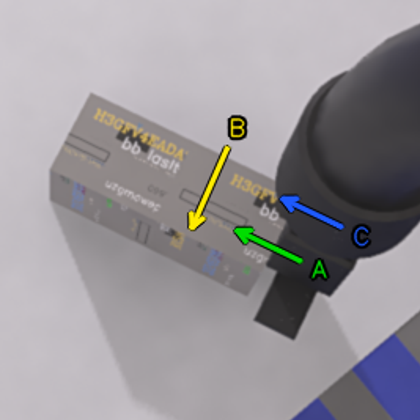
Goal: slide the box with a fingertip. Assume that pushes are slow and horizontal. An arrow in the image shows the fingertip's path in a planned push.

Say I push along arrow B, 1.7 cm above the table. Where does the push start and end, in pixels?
From (227, 148) to (192, 227)

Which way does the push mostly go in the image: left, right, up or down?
down

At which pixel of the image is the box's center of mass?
(170, 196)

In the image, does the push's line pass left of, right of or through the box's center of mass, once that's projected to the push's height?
Right of it

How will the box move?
It slides, and turns clockwise by about 35° (seen from above).
